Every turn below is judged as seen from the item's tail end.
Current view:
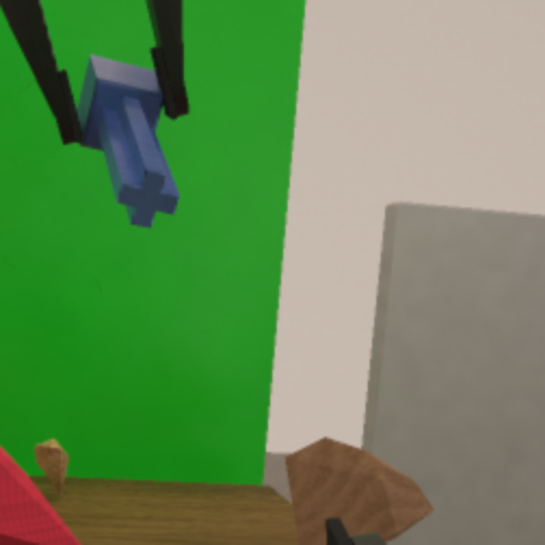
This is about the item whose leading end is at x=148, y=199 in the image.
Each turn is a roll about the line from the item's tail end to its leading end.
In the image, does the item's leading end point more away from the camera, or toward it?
toward

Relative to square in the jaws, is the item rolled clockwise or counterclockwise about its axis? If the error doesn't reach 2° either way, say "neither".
counterclockwise
